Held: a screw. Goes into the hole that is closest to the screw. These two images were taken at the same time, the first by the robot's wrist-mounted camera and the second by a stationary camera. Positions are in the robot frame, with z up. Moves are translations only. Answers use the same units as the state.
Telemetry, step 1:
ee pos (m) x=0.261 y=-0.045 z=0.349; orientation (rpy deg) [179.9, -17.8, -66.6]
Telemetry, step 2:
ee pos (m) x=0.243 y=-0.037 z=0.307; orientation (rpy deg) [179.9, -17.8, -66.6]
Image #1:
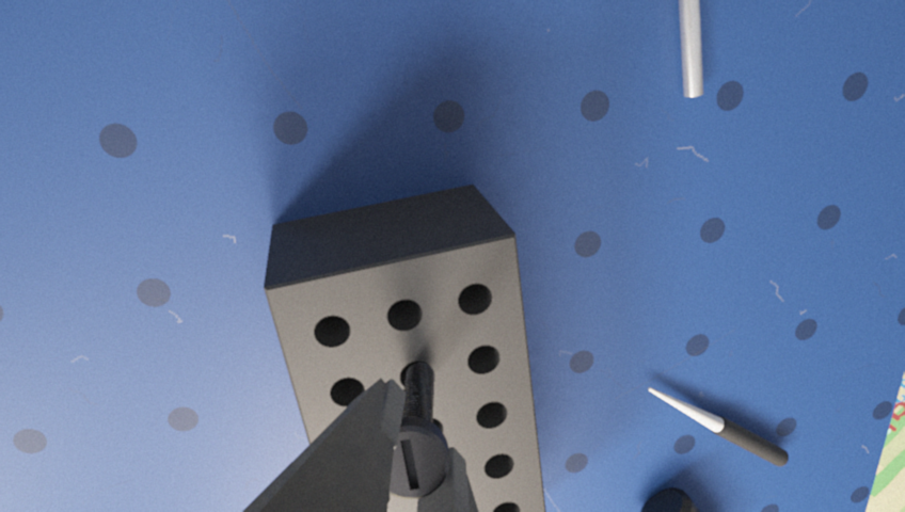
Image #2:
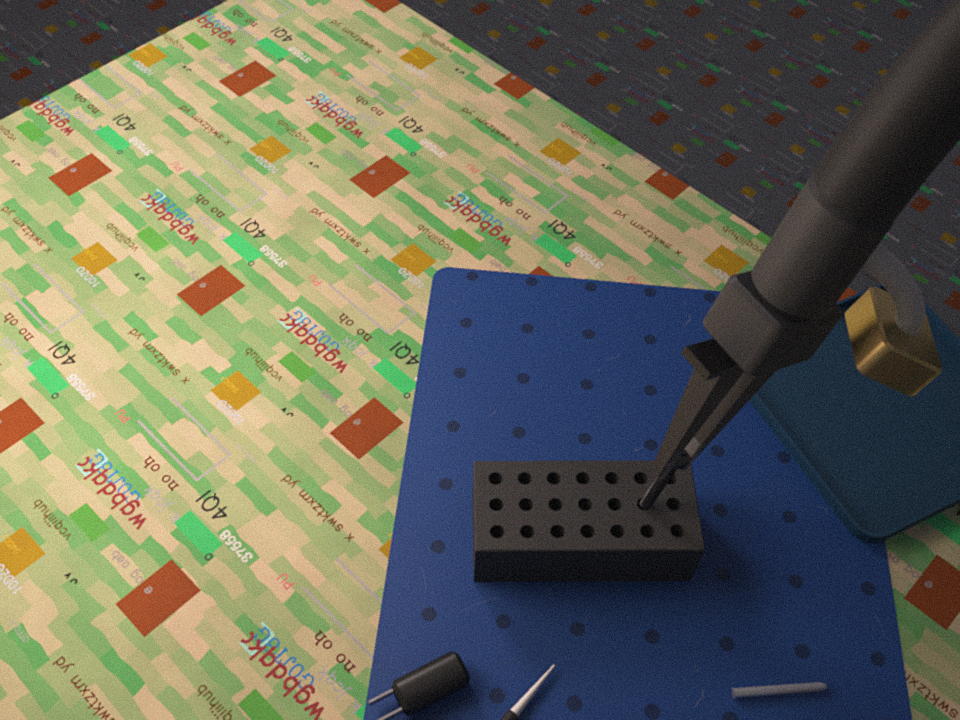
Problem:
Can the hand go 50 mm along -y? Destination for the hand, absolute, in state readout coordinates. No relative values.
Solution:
x=0.243 y=-0.087 z=0.307
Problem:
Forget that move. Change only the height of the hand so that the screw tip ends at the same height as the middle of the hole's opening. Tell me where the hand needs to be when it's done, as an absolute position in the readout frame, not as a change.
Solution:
x=0.243 y=-0.037 z=0.306
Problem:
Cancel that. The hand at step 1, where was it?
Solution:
x=0.261 y=-0.045 z=0.349
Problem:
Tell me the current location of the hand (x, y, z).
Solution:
x=0.243 y=-0.037 z=0.307
